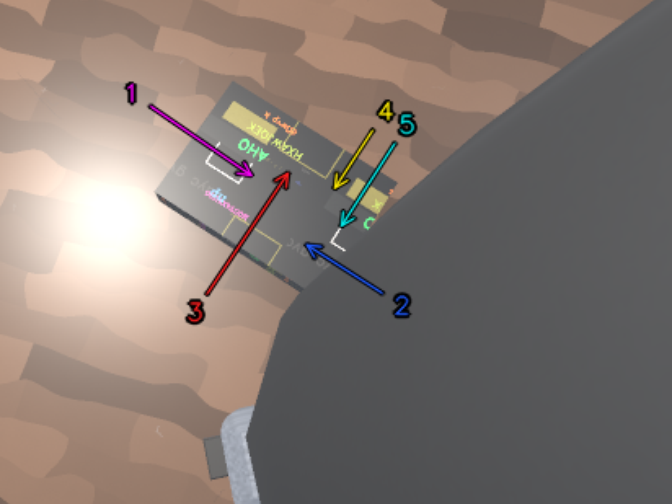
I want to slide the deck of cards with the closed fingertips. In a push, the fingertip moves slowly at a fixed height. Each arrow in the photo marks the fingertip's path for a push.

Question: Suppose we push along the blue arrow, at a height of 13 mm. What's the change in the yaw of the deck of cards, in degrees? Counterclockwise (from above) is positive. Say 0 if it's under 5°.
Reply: -11

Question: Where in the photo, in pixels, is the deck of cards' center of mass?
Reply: (275, 192)
